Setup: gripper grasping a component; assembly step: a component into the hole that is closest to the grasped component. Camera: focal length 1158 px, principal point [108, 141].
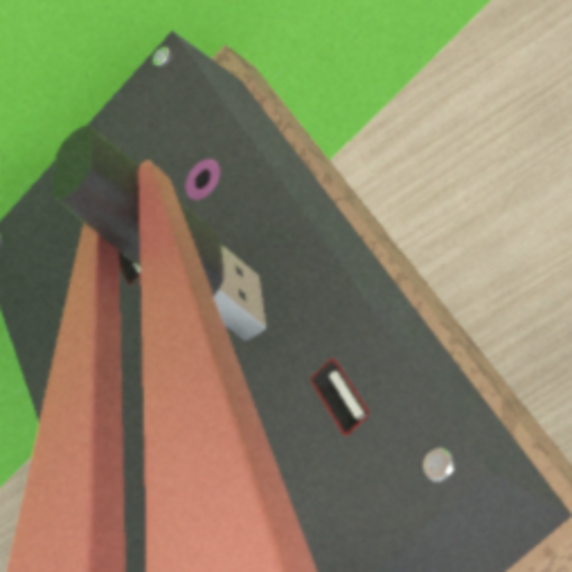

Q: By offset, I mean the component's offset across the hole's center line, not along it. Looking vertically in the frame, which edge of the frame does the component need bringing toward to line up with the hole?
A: The bottom edge
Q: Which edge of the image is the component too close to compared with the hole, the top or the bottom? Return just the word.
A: top
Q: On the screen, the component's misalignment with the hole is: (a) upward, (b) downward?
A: (a) upward
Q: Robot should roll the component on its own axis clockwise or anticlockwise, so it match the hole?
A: anticlockwise
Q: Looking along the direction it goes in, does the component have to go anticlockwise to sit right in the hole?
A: Yes
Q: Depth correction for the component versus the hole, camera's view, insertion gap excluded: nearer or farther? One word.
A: nearer
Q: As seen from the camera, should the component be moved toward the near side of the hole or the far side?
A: near
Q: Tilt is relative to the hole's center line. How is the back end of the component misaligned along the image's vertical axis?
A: Tilted up
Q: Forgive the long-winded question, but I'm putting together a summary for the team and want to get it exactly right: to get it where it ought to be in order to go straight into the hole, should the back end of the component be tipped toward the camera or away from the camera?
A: Toward
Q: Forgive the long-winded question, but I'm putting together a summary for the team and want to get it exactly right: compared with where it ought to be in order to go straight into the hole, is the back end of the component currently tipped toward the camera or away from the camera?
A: Away
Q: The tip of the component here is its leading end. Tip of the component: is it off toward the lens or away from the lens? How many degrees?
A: Toward the lens, 7.6°
